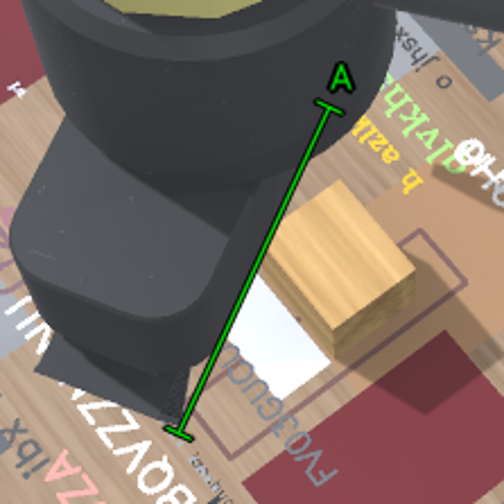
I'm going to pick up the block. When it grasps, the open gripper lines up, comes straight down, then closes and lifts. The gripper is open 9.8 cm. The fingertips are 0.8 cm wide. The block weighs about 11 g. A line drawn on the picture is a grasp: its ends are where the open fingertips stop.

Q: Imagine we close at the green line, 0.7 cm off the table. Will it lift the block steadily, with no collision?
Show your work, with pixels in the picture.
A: Open fingertips: [178, 433] and [329, 107]
Way in: clear.
The fingers overlap it by 1.5 cm from their tips.
They only catch its edge, so the first finger pushes it aside.
Answer: No.
